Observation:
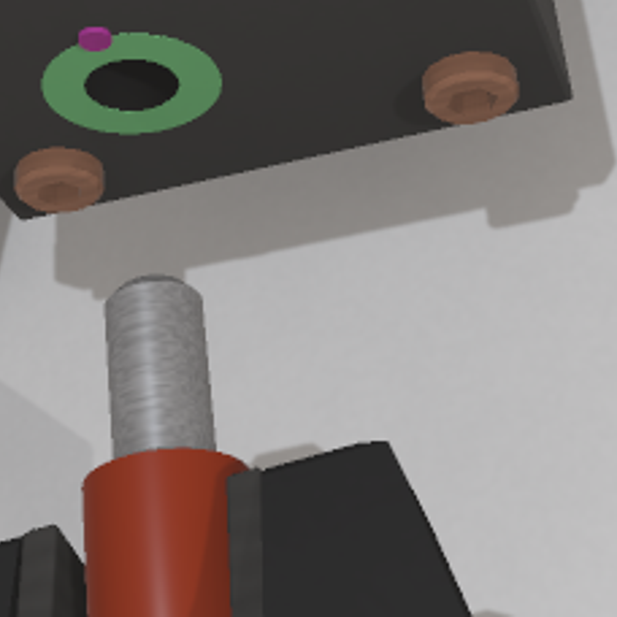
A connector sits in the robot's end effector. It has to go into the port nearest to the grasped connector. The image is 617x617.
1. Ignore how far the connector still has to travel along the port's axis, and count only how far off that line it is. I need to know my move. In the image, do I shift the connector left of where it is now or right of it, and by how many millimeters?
Left of it, 1.0 mm
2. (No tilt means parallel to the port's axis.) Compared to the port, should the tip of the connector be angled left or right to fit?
Right.
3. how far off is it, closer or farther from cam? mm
closer, 0.9 mm
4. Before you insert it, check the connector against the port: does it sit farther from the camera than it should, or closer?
Closer
